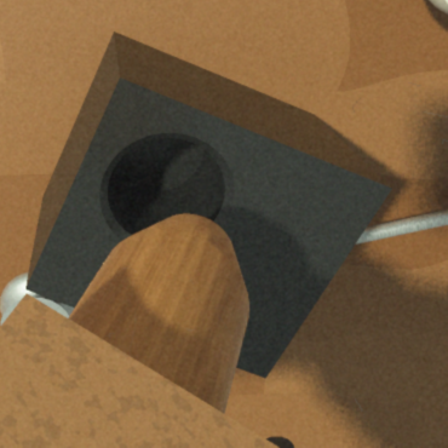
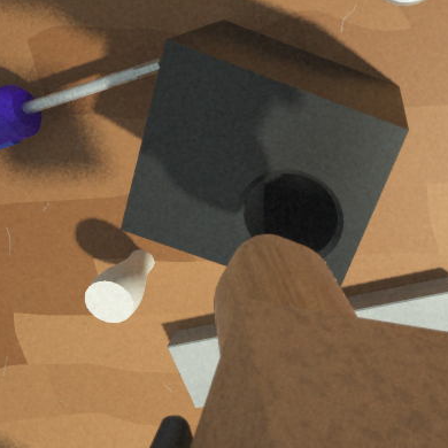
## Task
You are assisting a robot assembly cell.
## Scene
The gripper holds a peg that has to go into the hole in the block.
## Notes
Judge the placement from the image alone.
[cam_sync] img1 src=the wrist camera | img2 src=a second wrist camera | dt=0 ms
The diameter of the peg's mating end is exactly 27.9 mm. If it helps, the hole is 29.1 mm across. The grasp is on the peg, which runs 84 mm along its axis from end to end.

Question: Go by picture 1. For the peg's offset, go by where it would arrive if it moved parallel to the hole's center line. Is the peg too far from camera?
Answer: Yes
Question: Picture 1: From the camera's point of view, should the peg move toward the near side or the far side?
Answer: Toward the near side.
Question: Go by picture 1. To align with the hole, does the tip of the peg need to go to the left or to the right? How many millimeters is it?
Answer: 2.5 mm left
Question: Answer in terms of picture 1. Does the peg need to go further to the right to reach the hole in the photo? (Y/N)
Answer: N
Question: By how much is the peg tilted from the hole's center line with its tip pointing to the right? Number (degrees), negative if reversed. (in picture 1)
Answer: +20
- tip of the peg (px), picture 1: (192,250)
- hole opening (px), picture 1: (166,196)
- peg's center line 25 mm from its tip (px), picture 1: (160,323)
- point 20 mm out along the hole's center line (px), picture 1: (175,235)
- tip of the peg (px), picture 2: (264,264)
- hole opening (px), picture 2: (289,220)
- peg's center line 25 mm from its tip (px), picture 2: (282,316)
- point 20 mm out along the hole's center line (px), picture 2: (278,253)
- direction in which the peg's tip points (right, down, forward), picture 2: [-0.29, -0.28, 0.92]
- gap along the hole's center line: 26.3 mm
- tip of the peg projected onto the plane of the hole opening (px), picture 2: (280,219)
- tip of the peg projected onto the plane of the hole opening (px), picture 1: (177,197)
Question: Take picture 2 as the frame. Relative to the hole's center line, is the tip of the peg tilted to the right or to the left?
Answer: left
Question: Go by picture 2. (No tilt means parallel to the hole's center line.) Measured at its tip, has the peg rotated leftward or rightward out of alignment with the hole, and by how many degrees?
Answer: Leftward, 18°
